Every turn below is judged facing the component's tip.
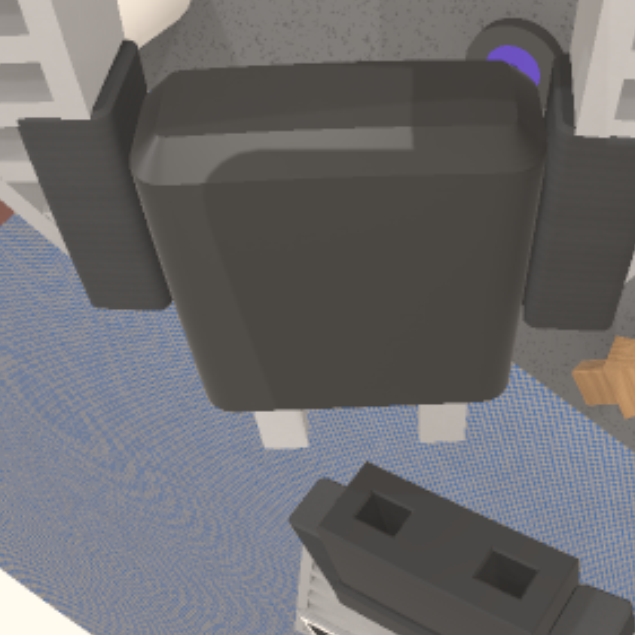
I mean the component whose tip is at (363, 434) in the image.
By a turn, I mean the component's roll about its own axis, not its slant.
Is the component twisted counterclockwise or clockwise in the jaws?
Clockwise
